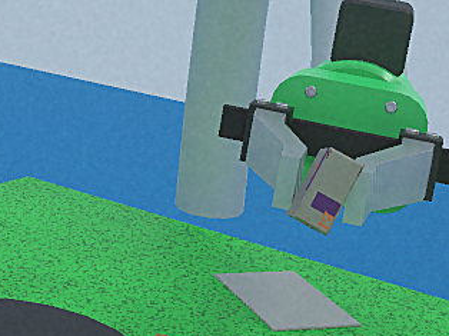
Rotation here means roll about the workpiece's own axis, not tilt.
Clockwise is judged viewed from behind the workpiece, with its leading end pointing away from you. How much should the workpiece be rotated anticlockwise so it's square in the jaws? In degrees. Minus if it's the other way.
-17
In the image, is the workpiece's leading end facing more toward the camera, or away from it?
Toward
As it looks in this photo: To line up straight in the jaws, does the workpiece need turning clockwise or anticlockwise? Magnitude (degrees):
17 degrees anticlockwise
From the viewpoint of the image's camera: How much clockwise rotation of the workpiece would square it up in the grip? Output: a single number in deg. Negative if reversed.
-17
